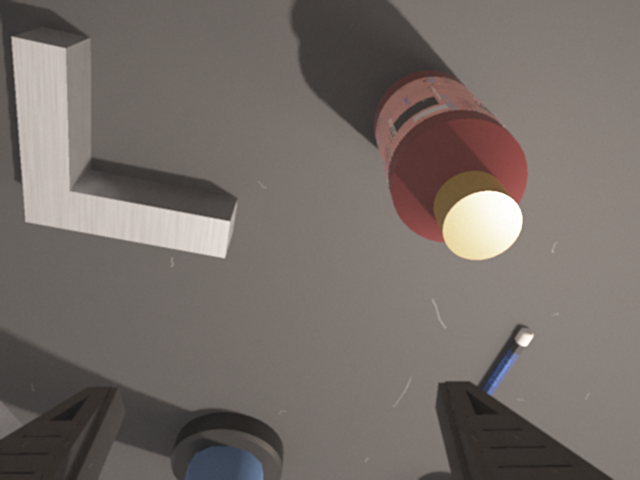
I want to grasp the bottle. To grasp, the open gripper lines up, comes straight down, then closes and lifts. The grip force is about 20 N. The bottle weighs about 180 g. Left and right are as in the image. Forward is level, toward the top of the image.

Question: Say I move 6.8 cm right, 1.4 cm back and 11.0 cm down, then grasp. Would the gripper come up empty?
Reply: No.
